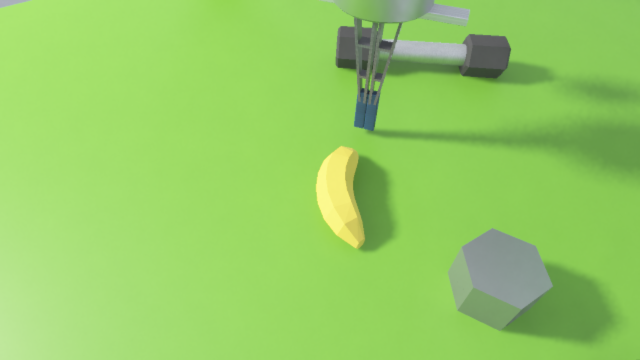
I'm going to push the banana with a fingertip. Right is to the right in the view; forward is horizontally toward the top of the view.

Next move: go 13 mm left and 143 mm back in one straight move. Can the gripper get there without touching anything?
No
